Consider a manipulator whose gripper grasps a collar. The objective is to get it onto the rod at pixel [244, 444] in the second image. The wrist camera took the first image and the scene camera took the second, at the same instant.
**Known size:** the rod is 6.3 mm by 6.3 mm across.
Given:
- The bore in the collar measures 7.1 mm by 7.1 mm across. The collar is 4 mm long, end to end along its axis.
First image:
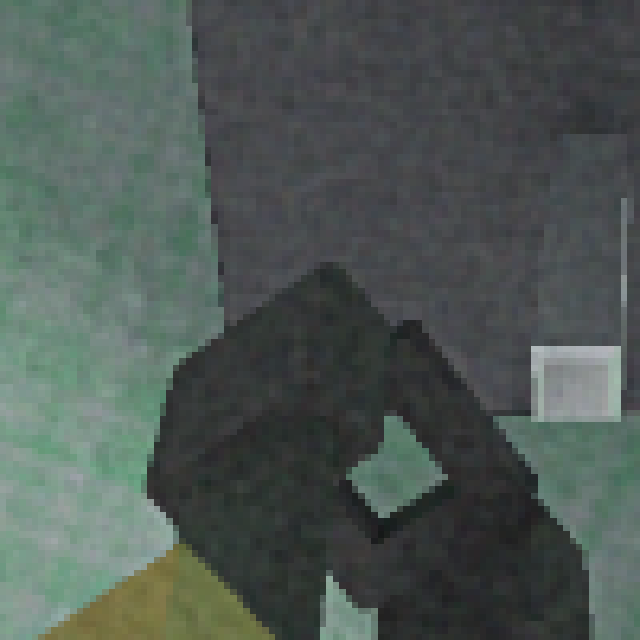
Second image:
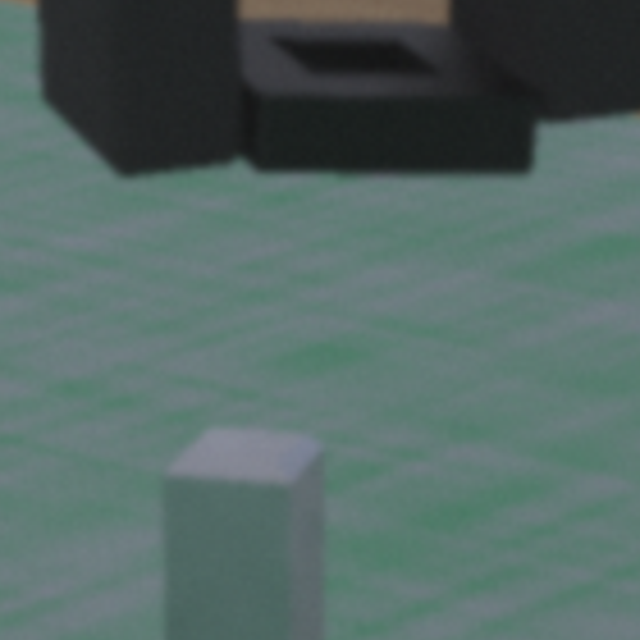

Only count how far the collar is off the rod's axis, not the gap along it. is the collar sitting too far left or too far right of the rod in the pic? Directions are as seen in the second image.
too far right
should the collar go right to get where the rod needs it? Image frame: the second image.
no
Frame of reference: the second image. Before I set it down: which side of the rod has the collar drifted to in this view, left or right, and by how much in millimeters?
Right, 5.2 millimeters
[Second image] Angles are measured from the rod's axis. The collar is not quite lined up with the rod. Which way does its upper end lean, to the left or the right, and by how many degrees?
To the right, 5.9°
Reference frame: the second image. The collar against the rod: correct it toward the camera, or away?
toward the camera
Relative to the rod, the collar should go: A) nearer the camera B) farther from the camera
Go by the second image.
A
